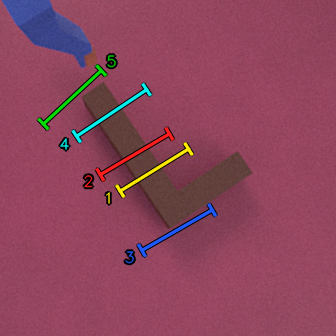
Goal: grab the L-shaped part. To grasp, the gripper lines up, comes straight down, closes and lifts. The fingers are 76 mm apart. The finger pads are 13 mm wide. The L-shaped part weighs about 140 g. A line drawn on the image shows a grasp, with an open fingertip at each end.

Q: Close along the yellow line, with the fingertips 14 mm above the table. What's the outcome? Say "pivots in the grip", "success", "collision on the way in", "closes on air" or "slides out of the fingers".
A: success
